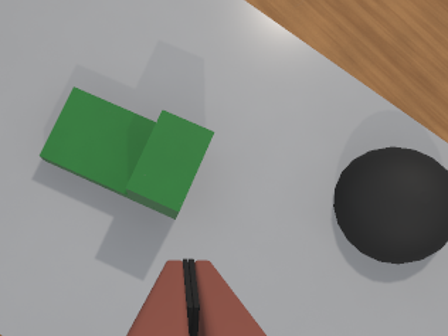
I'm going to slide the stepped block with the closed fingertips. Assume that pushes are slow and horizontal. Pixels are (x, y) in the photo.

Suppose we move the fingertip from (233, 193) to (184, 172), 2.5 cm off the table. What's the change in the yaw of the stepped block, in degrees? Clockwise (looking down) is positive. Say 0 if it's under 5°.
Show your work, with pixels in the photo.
In the photo, it goes mostly left.
The center of mass is at (141, 157). Projected to the push's height, it's at (140, 153).
The push's line passes through the center of mass.
Pushing left, through the center of mass, slides it with almost no turn.
Answer: 0
